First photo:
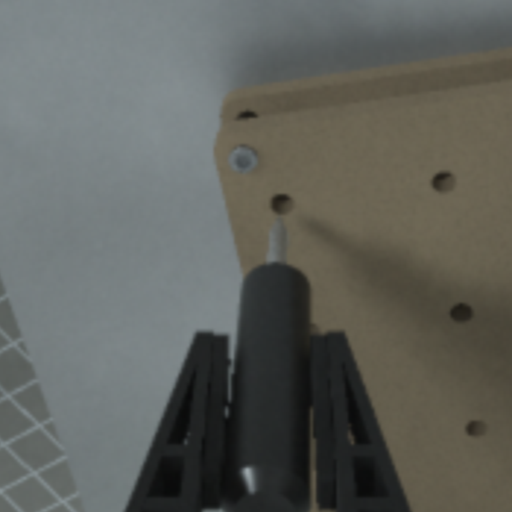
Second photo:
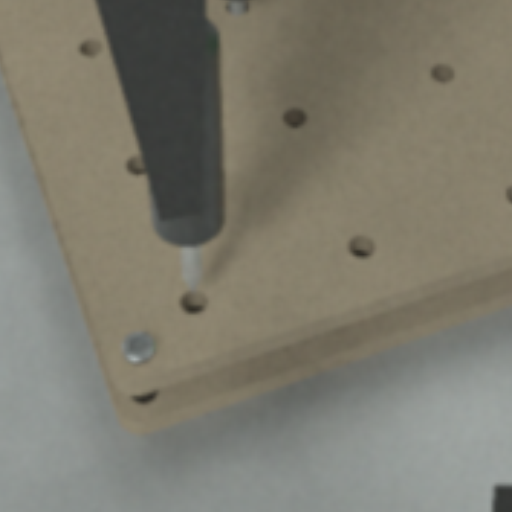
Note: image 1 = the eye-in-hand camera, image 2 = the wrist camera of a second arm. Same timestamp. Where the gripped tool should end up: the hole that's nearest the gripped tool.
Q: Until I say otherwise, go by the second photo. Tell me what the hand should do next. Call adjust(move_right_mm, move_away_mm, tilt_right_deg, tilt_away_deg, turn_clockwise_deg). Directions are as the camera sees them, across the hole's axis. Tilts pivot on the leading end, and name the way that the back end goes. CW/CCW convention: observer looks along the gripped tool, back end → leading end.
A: adjust(-0.1, 0.4, 0, 0, 0)
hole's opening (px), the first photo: [282, 204]
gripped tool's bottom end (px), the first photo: [279, 217]
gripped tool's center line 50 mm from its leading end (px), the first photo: [269, 426]
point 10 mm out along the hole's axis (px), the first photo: [280, 235]
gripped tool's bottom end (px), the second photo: [193, 290]
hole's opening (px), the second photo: [193, 302]
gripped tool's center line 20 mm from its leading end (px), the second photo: [188, 221]
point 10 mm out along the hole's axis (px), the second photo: [191, 269]
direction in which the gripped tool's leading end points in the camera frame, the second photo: [0.01, 0.69, 0.72]
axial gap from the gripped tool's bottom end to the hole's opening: 4.1 mm
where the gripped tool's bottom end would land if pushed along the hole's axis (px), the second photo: [194, 304]
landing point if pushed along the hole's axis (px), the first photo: [280, 204]
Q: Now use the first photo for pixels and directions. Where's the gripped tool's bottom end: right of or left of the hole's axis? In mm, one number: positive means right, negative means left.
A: -0.4
